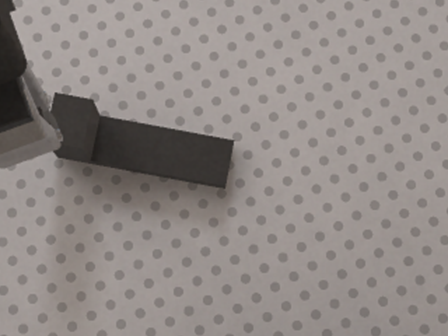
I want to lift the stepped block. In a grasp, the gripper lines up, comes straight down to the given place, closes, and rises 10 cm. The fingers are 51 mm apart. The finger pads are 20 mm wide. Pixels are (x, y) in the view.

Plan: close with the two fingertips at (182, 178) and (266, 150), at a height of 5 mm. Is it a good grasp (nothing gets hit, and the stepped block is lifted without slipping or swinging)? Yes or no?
No
